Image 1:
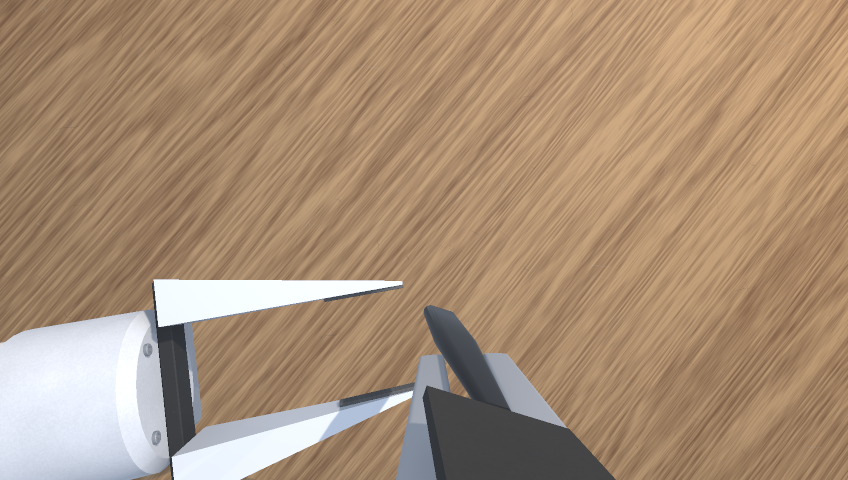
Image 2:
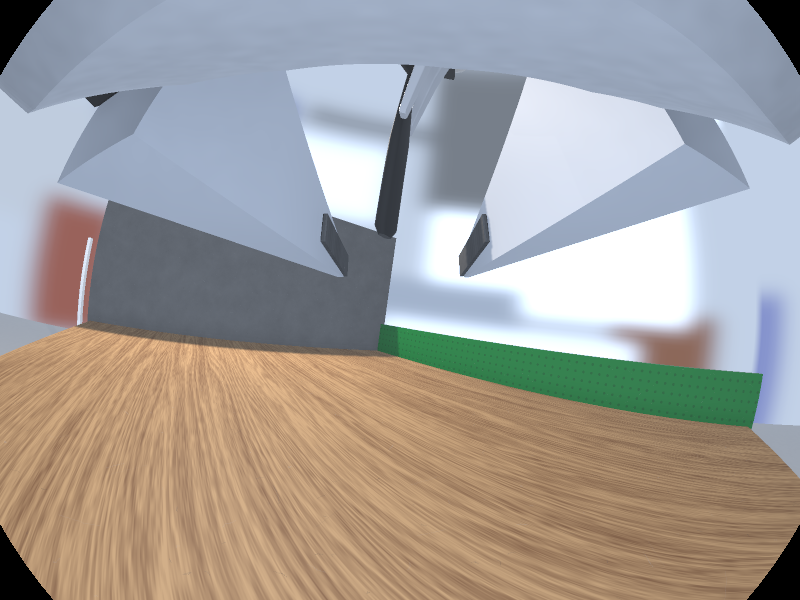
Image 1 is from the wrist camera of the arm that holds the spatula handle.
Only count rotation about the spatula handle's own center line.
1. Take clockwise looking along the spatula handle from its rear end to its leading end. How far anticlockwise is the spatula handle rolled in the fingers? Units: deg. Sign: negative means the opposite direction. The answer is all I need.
-19
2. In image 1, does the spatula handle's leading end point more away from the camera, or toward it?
away
